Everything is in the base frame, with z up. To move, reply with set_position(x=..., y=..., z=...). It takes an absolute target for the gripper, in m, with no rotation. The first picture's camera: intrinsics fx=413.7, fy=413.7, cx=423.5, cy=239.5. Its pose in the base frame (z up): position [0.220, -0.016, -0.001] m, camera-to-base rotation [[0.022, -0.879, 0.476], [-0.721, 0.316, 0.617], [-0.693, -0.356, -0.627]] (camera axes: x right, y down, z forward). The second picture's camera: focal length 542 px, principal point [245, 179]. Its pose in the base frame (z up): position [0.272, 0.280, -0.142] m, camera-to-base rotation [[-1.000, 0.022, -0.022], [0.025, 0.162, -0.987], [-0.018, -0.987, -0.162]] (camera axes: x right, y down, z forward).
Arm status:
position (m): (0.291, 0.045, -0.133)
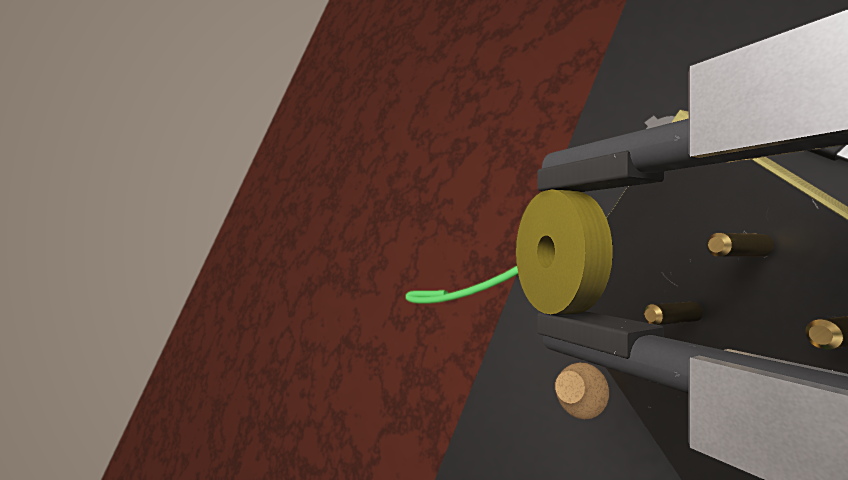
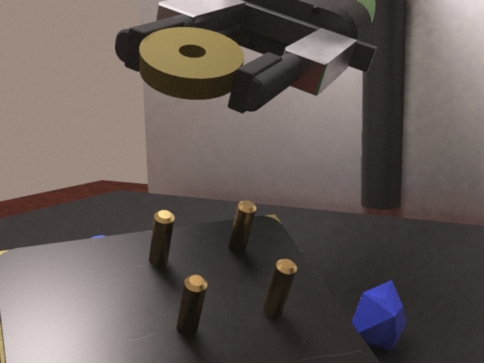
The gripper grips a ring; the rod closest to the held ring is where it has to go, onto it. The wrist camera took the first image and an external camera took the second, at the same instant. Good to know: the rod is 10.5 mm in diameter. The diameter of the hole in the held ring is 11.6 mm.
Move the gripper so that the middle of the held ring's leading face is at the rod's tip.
set_position(x=0.310, y=0.010, z=-0.204)
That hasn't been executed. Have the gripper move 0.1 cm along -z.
set_position(x=0.291, y=0.045, z=-0.134)
